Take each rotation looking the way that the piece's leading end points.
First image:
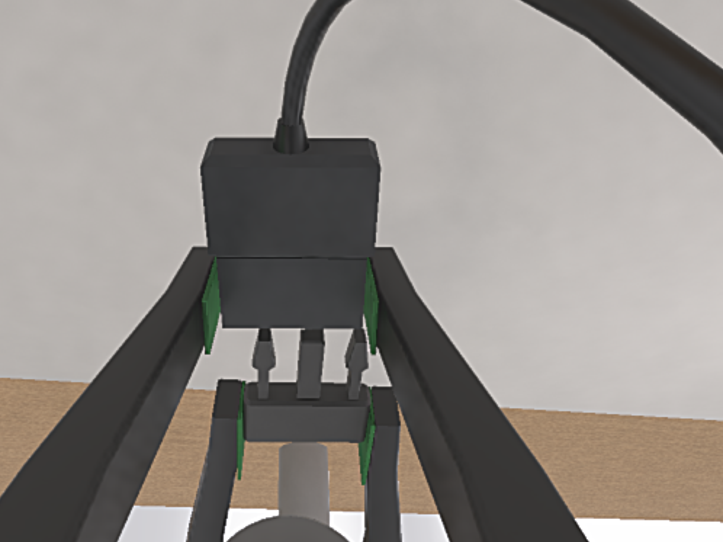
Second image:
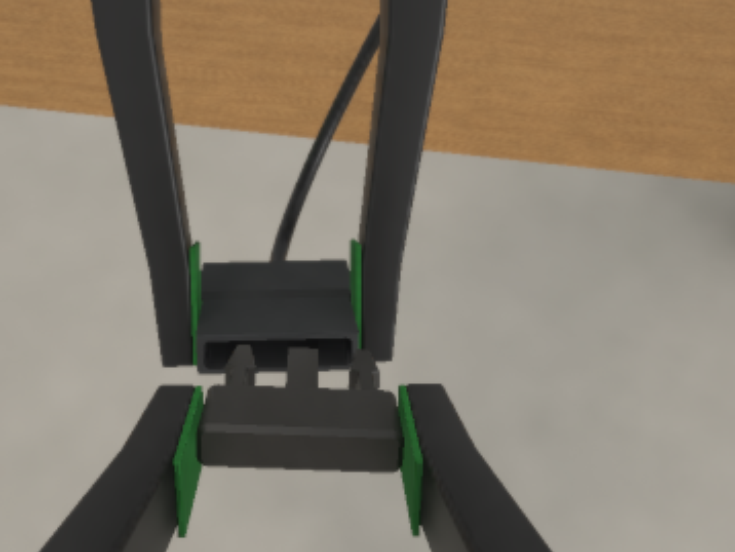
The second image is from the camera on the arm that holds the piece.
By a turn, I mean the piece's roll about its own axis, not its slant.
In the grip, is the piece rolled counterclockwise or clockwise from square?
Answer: clockwise

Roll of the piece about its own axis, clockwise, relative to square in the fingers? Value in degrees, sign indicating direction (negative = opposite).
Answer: 2.7
